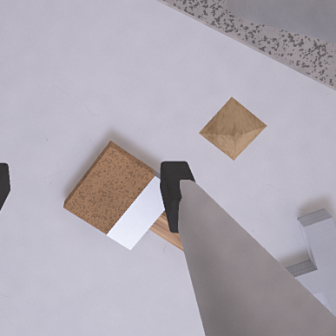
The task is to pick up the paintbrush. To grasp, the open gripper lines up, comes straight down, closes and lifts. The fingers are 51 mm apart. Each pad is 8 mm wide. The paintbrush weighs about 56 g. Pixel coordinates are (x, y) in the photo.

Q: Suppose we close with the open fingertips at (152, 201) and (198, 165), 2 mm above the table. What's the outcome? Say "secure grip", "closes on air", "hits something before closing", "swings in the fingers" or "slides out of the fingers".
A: hits something before closing
